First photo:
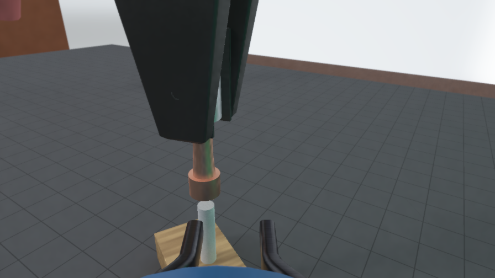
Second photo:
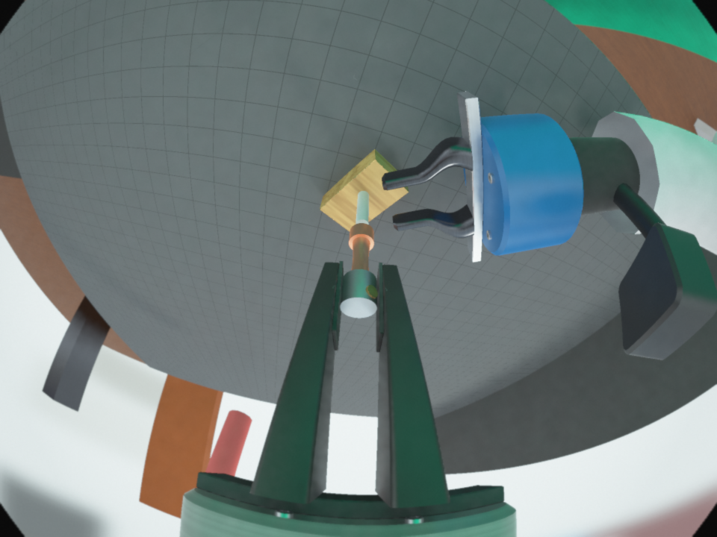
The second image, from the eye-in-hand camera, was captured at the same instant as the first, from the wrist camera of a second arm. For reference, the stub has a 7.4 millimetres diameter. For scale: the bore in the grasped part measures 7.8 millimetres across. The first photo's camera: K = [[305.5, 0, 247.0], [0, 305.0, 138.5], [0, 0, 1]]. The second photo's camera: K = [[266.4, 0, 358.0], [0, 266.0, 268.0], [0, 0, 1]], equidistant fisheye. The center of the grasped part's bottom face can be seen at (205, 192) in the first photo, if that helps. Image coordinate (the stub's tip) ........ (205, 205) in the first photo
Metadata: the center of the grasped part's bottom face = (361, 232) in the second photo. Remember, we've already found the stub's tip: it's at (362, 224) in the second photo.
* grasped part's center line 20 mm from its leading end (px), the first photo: (203, 151)
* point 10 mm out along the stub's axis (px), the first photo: (204, 185)
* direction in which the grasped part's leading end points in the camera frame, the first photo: [-0.02, 0.91, 0.42]
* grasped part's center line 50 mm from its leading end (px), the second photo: (358, 307)
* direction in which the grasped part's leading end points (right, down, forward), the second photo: [0.04, -0.74, 0.67]
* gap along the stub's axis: 7 mm
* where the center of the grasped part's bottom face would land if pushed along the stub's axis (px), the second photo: (362, 224)
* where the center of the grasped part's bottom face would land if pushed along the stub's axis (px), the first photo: (205, 205)

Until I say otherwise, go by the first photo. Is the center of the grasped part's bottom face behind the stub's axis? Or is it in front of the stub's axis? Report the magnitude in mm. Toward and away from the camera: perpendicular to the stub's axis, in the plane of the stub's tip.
0 mm

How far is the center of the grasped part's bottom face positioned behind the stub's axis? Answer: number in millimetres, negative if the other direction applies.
0

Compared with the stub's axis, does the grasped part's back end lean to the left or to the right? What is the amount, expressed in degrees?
0°
